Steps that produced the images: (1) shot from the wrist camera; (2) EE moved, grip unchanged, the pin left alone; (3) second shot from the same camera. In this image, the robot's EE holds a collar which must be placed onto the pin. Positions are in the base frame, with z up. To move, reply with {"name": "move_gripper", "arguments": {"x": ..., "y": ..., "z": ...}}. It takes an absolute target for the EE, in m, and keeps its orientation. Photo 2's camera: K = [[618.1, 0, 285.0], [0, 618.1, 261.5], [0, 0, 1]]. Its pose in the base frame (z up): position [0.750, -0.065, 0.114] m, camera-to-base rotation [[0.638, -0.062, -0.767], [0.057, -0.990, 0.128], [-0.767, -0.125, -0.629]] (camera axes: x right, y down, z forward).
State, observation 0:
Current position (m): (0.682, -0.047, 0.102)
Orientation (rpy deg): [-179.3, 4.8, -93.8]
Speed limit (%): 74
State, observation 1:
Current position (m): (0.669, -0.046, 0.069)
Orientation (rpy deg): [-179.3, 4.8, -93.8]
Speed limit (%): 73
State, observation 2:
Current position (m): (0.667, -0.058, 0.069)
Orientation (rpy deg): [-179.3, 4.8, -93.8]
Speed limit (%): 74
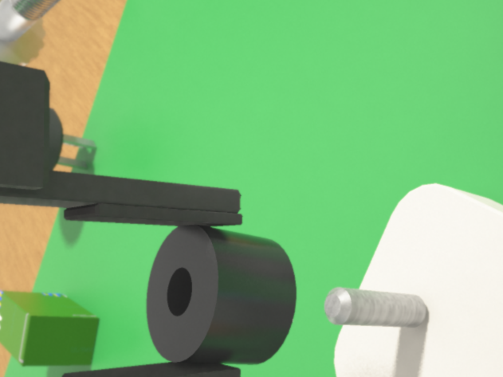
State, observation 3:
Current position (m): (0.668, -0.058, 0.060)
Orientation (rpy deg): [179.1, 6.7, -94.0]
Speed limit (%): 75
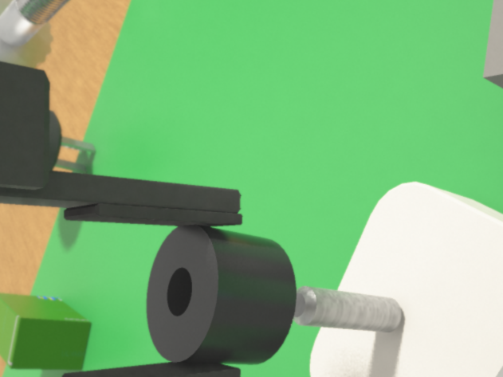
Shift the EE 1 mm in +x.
{"name": "move_gripper", "arguments": {"x": 0.669, "y": -0.058, "z": 0.060}}
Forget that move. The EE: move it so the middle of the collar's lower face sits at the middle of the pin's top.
{"name": "move_gripper", "arguments": {"x": 0.668, "y": -0.058, "z": 0.051}}
